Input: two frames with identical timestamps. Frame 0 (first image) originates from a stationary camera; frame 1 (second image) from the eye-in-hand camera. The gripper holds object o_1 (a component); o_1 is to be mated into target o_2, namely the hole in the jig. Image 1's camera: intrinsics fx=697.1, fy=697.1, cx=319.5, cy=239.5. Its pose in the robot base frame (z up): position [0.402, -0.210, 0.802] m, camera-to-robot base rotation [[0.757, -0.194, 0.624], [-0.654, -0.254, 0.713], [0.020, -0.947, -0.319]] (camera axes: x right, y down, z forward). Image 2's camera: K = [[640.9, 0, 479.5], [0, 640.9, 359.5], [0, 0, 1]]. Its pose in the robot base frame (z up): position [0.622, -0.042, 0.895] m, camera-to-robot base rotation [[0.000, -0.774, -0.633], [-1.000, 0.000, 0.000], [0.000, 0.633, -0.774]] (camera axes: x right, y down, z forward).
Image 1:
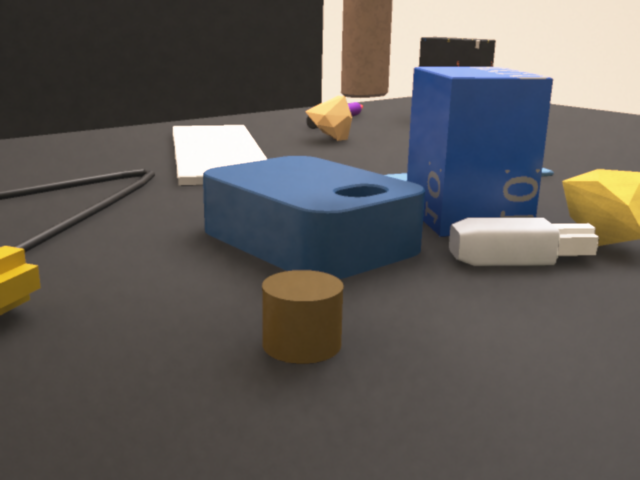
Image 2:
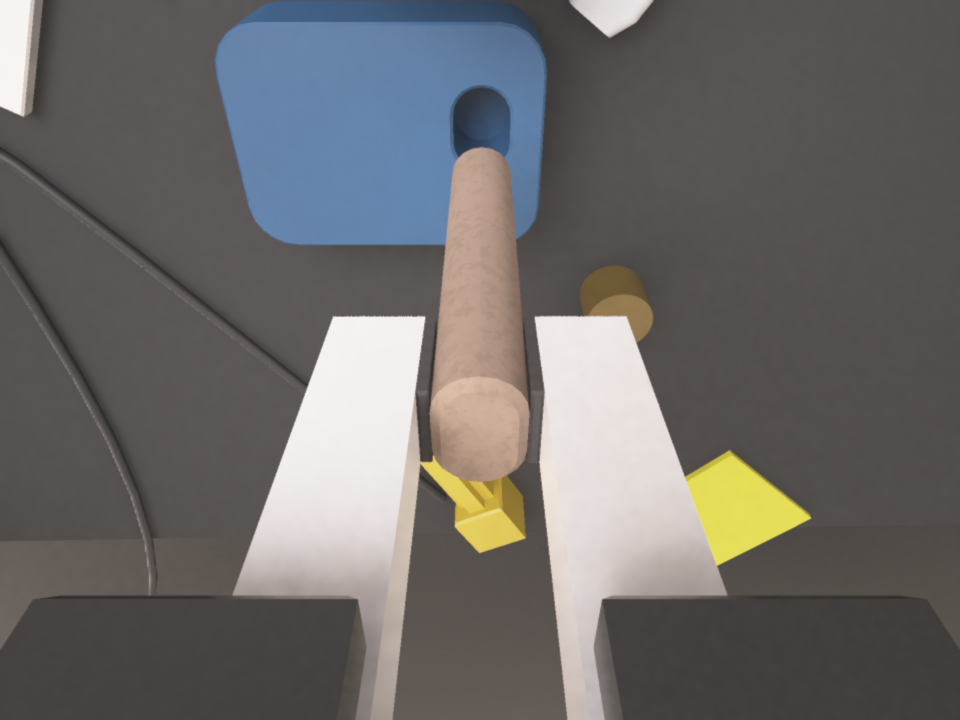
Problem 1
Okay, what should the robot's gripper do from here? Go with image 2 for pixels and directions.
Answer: It's lined up and straight, so slide it straight in.

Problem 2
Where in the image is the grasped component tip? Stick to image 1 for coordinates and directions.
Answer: (364, 95)

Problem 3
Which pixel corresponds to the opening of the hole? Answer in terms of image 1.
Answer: (361, 190)

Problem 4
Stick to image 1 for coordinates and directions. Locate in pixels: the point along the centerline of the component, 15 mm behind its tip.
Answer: (366, 49)

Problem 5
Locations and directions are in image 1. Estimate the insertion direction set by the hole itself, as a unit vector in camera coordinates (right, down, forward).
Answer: [-0.02, 0.95, 0.32]

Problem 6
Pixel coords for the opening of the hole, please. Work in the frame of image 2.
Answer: (481, 130)

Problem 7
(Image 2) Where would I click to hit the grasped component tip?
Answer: (481, 188)

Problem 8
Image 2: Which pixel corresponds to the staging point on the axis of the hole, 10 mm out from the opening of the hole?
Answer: (481, 146)

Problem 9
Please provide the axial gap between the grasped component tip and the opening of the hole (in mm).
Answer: 32.3

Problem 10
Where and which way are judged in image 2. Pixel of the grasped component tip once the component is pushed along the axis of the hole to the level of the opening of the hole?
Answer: (481, 130)

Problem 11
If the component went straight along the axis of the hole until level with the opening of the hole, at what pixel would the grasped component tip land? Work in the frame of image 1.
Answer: (360, 190)
